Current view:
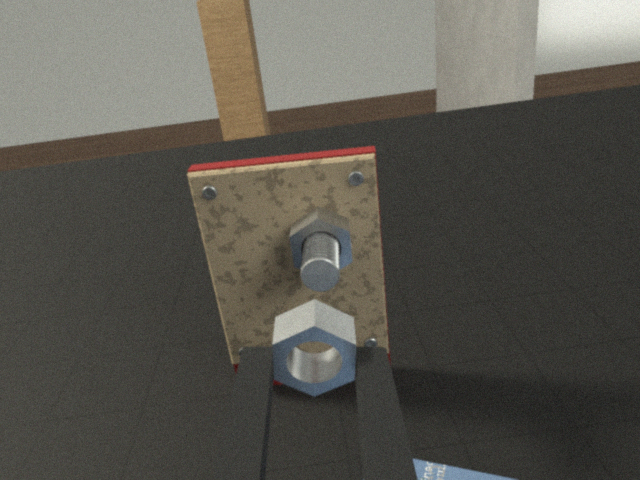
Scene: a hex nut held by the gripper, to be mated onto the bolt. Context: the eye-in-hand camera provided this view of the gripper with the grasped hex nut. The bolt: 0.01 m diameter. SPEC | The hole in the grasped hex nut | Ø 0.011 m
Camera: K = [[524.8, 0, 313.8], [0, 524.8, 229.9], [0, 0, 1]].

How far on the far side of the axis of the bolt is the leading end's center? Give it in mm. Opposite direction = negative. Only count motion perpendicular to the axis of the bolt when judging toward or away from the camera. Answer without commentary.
1.2

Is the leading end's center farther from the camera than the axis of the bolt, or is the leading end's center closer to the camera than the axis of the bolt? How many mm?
1.2 mm farther

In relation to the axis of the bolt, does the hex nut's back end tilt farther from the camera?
yes

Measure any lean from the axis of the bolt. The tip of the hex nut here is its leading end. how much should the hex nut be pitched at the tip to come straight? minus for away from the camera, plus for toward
-3°

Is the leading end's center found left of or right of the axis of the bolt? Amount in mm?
0.5 mm left
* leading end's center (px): (314, 333)
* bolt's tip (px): (319, 275)
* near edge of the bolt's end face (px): (320, 258)
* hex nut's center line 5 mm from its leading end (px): (314, 350)
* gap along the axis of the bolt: 21.5 mm
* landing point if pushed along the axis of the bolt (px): (317, 279)
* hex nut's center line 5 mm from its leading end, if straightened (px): (313, 349)
